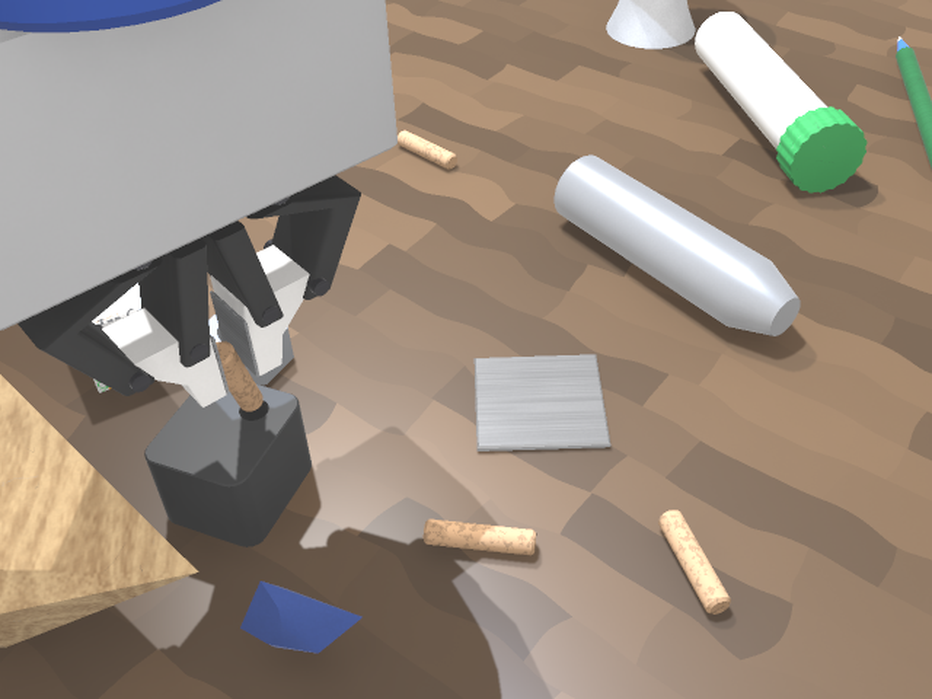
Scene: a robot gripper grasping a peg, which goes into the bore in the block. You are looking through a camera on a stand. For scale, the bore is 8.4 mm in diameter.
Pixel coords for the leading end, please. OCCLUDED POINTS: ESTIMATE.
(251, 401)
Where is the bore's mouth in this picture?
(254, 409)
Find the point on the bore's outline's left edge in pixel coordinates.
(239, 413)
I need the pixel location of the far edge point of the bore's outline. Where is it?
(251, 399)
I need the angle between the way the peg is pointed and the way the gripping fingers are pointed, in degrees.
20°
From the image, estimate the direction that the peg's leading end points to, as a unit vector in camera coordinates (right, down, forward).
[0.07, 0.45, 0.89]
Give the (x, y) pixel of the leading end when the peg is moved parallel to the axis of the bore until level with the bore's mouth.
(253, 408)
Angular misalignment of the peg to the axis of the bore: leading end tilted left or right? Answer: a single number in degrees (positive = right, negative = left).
9
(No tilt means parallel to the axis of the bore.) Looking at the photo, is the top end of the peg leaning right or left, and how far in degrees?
Left, 9°
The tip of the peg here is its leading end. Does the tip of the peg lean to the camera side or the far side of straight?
It leans to the far side, by 18°.
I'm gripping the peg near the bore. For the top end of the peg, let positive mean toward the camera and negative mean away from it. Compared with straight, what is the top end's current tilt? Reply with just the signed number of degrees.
18
